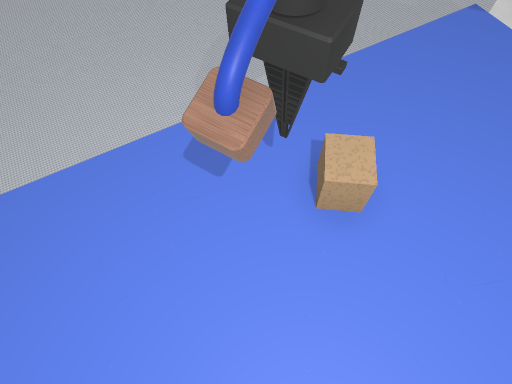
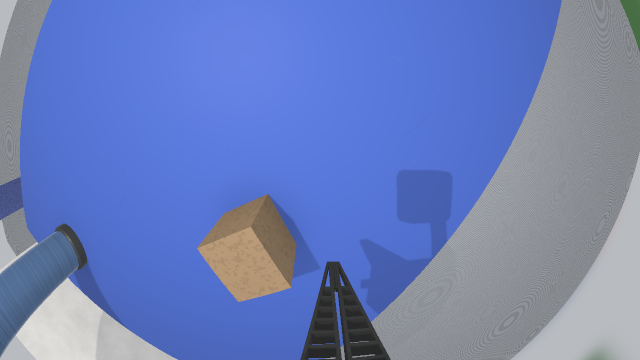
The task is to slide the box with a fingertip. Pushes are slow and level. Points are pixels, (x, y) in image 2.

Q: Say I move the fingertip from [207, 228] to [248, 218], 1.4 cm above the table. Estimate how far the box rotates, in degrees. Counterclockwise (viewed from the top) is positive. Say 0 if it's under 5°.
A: -42
